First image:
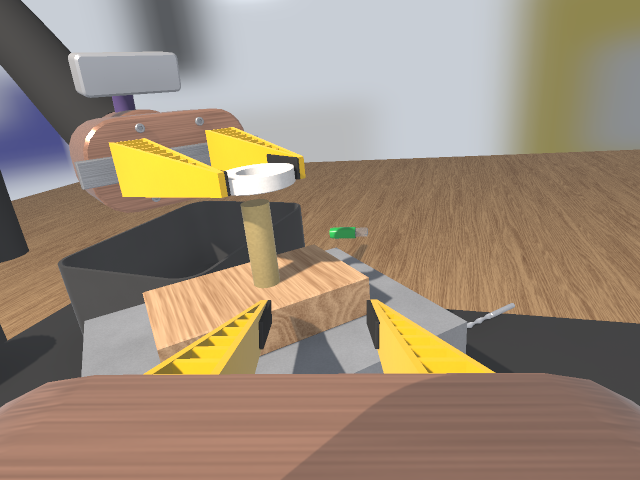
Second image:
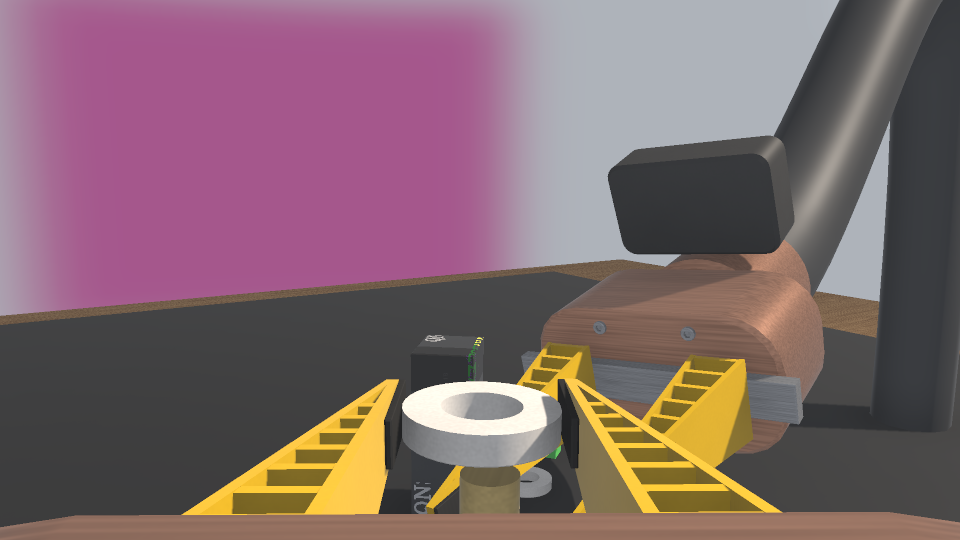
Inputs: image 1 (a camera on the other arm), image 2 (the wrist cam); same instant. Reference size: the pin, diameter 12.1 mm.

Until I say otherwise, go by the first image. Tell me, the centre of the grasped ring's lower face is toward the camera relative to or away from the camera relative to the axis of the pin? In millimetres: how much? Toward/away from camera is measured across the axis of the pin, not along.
toward, 0.6 mm
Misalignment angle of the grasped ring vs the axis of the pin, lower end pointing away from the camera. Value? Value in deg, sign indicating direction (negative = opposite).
0
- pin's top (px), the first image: [254, 202]
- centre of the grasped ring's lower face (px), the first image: [257, 185]
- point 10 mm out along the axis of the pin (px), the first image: [251, 179]
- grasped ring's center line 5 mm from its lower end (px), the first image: [255, 173]
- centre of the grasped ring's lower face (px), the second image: [481, 435]
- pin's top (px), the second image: [490, 473]
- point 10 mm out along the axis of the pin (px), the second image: [490, 425]
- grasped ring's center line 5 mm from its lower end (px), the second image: [482, 411]
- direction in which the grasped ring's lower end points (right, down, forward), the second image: [-0.02, 0.99, 0.15]
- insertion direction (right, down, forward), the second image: [-0.01, 0.99, 0.15]
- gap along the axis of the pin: 7.4 mm
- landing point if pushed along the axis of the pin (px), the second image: [481, 470]
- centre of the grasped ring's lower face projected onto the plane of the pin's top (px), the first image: [260, 202]
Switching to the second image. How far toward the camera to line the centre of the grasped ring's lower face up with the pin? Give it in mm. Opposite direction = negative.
1.6
